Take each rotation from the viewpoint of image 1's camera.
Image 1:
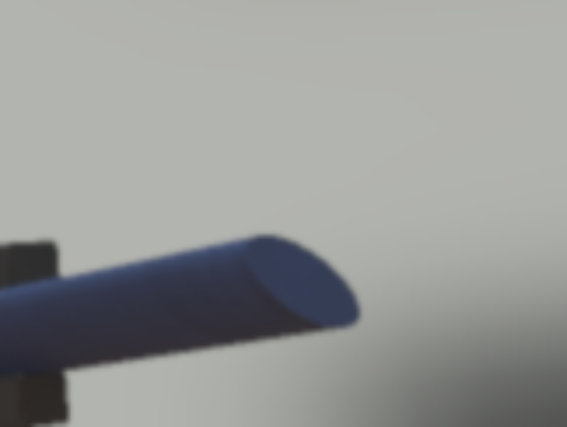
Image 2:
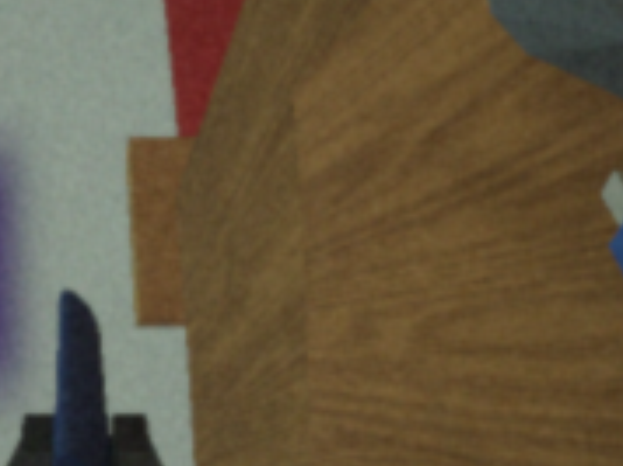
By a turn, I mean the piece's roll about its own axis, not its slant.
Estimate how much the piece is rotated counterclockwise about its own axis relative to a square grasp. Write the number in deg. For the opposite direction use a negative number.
-30
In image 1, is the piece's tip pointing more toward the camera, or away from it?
toward
